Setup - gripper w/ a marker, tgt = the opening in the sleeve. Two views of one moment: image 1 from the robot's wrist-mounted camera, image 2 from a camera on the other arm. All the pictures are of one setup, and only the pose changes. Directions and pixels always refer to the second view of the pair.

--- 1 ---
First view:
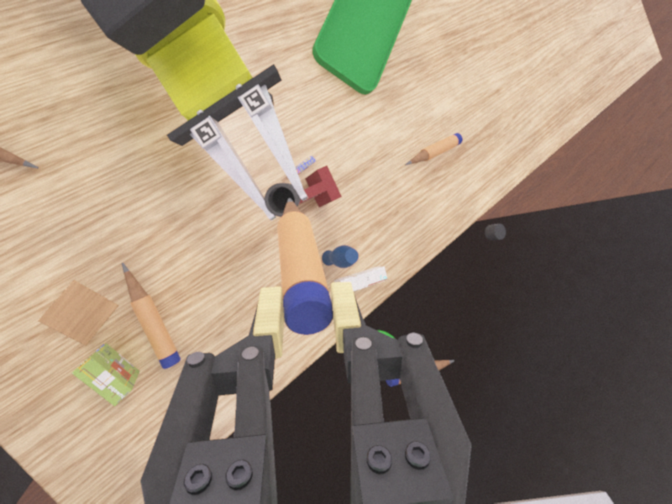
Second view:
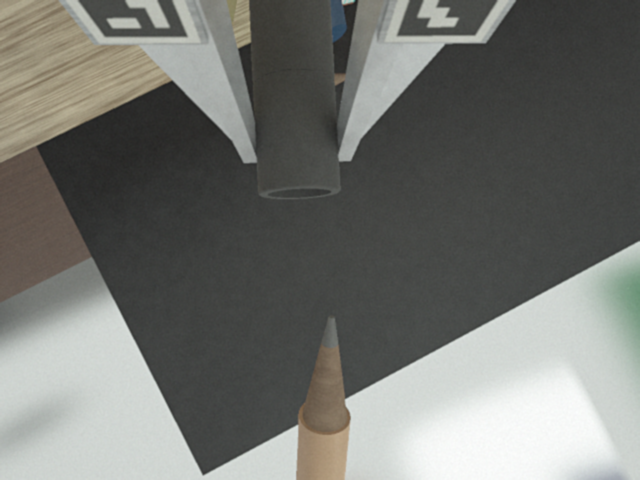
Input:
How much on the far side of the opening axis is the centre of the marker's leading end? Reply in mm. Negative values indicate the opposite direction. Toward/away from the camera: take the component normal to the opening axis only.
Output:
2.9
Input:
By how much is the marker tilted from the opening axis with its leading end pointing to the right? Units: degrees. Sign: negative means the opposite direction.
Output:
5.6
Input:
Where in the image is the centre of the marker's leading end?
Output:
[331, 316]
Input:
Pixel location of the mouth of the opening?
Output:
[299, 193]
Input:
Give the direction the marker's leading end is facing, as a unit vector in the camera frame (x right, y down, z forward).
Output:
[0.05, -0.94, -0.33]

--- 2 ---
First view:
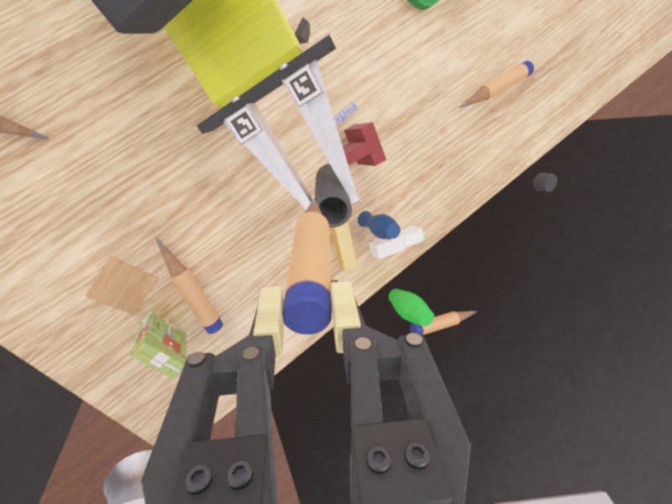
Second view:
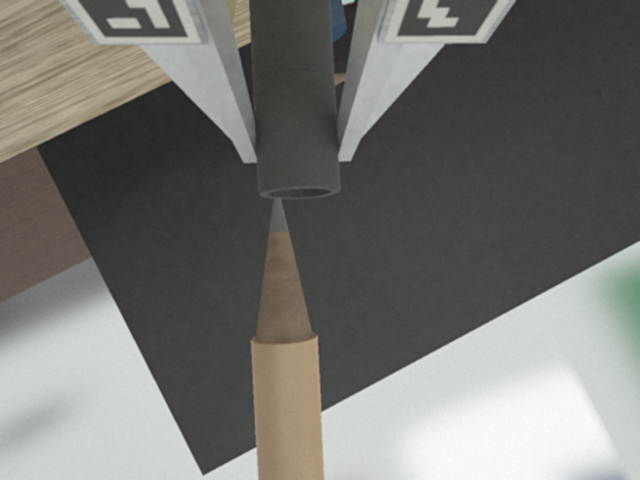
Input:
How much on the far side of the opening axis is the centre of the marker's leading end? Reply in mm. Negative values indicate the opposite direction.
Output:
-13.3
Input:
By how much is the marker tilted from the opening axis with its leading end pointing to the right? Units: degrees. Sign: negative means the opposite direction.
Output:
0.0
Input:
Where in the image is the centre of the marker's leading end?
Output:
[277, 197]
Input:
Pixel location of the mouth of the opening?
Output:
[299, 193]
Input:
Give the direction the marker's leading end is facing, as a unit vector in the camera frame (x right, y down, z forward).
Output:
[-0.05, -1.00, 0.02]

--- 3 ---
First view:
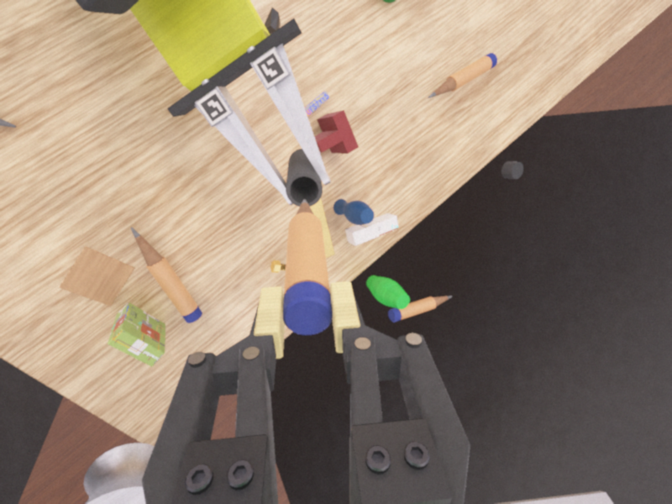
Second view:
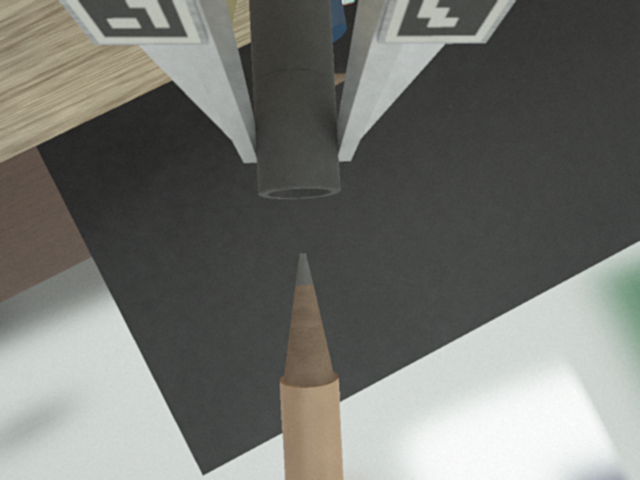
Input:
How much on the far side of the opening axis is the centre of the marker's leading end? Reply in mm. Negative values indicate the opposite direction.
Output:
0.0
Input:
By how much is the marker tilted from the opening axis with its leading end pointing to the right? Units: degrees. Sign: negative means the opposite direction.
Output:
0.0
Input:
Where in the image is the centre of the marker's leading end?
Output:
[302, 253]
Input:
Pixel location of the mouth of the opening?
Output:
[299, 193]
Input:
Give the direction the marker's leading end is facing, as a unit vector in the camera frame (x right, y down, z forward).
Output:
[-0.05, -1.00, 0.02]
